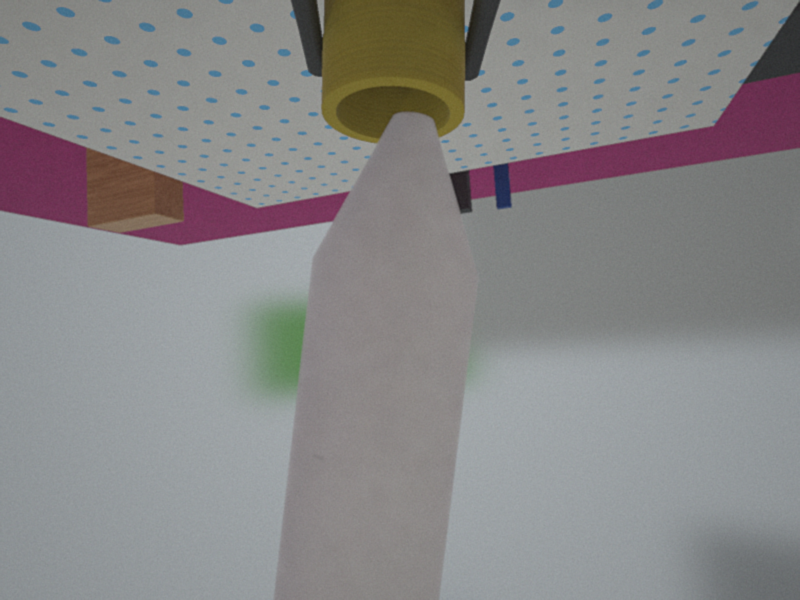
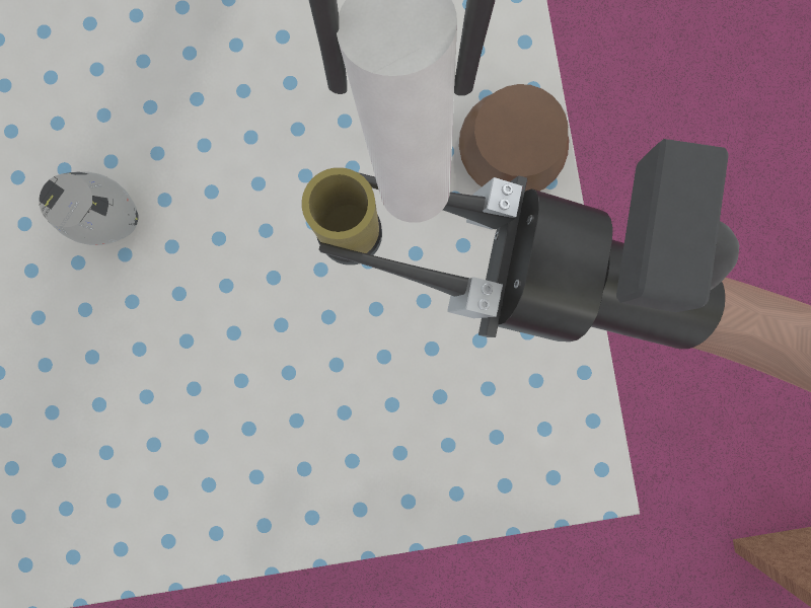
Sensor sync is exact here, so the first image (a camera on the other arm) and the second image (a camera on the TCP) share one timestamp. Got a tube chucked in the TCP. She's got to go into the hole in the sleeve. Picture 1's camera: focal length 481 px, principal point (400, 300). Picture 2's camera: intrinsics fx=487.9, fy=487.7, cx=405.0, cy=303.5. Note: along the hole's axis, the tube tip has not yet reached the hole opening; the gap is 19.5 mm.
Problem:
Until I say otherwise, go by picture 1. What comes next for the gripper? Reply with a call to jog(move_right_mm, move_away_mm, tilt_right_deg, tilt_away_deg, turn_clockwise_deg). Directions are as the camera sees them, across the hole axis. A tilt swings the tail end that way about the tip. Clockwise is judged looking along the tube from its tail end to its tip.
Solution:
jog(-4.0, 38.7, 6, -6, 0)
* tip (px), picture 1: (413, 120)
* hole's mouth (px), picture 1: (393, 115)
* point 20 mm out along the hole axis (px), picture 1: (391, 194)
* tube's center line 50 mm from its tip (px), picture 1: (377, 420)
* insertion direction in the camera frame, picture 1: [0.01, -1.00, 0.09]
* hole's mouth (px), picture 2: (338, 203)
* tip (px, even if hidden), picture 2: (417, 215)
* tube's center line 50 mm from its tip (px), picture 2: (411, 156)
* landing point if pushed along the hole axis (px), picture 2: (416, 226)
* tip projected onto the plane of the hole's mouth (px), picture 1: (414, 8)

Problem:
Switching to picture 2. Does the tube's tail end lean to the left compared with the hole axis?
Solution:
yes

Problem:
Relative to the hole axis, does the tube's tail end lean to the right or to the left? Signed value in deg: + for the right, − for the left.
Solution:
-4

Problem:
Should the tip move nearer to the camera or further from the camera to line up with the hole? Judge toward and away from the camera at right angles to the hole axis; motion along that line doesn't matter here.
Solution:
further

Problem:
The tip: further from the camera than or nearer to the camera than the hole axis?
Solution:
nearer

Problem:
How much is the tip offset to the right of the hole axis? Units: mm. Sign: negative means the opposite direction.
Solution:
35.2

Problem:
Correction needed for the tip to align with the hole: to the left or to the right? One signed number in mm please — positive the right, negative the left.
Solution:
-35.2
